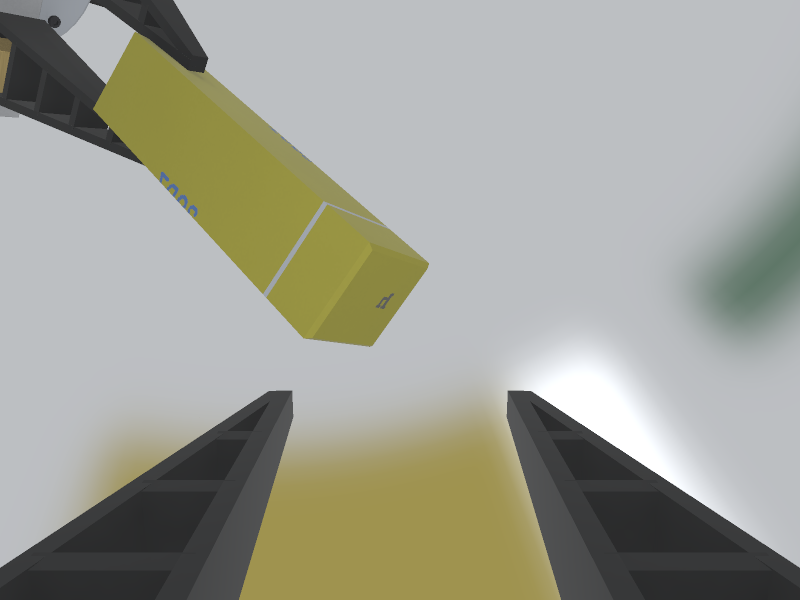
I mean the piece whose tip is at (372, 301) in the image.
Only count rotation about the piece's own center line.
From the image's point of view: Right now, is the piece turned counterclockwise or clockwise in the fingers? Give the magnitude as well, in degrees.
clockwise, 14°

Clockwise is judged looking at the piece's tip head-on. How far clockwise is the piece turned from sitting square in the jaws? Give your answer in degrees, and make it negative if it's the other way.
14

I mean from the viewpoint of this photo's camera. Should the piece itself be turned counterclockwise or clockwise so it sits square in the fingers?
counterclockwise

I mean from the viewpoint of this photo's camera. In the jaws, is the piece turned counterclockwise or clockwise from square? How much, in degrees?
clockwise, 14°
